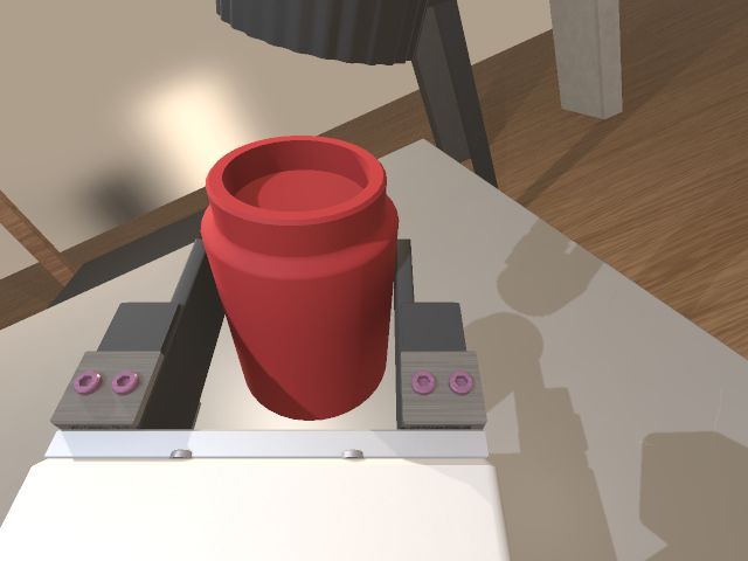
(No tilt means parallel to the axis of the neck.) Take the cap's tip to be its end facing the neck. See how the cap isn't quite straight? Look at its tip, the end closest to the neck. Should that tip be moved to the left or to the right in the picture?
Right

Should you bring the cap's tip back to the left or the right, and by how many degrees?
The right, 10°

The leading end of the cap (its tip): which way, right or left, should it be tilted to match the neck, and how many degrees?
Right, 10°

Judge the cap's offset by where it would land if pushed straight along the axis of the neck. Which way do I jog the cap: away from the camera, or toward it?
toward

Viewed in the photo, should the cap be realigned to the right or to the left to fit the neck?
Left
